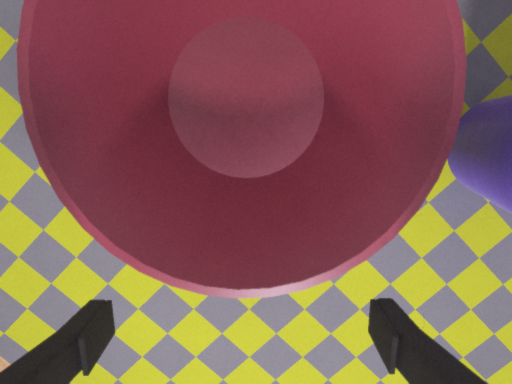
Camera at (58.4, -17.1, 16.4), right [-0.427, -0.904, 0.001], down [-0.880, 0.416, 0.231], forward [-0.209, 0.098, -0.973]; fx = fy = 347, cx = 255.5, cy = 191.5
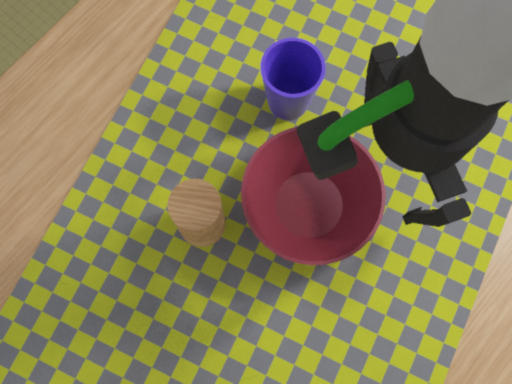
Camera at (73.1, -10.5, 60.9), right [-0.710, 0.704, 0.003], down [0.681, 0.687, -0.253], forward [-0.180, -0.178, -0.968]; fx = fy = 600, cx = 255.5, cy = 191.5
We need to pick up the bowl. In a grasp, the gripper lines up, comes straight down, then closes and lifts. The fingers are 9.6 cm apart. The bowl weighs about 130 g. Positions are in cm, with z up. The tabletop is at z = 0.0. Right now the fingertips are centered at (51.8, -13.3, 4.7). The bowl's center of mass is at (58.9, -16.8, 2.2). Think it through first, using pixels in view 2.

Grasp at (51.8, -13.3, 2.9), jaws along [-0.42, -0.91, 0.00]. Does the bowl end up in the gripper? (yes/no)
Open fingertips: (366, 131) and (404, 218)
Their height above the table: 2.9 cm
Way in: clear.
Between the pads: nothing. They close 0.3 cm to the side of it.
Answer: no
